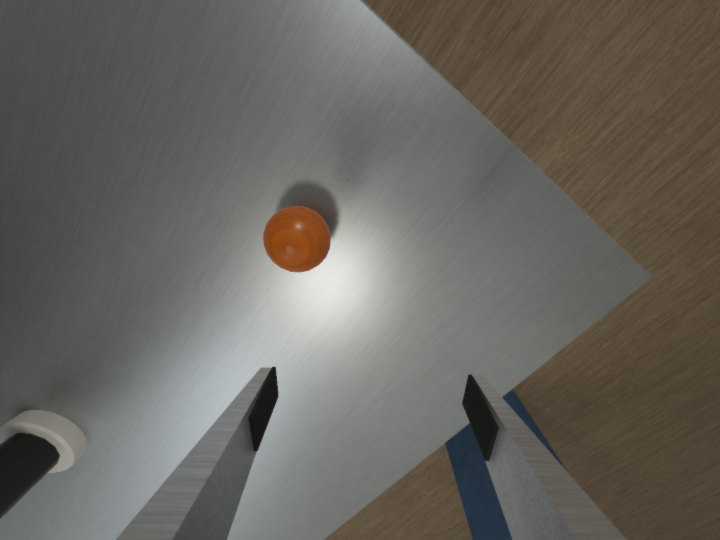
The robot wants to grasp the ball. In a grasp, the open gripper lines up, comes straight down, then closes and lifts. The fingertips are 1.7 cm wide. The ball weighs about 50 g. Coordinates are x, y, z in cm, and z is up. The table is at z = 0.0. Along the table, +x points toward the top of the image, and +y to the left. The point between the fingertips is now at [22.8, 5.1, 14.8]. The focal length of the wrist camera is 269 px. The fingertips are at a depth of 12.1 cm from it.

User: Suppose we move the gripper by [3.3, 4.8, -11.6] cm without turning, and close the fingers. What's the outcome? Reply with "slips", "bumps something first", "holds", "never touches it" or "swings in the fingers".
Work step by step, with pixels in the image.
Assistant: Open fingertips: [257, 242] and [361, 246]
Their height above the table: 3.3 cm
Way in: clear.
The fingers overlap it by 2.1 cm from their tips.
Width at the pads: 5.1 cm
Once gripped, the pads press on it about 10° from head-on.
Weight: about 50 g
Center of mass: [297, 239], 0.2 cm horizontally from the middle of where it's gripped
The pads can hold that.
Answer: holds
